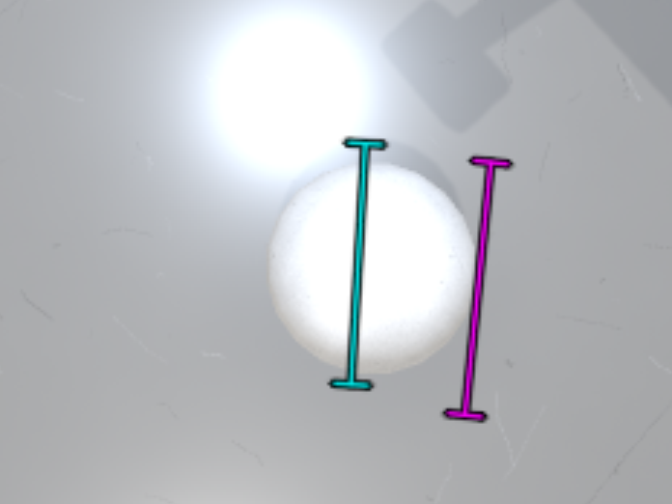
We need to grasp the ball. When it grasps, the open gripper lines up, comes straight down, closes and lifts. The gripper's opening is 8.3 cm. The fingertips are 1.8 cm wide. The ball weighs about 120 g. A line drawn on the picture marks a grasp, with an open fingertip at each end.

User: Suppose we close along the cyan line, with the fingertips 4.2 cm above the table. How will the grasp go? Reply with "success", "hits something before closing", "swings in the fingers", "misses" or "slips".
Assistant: success
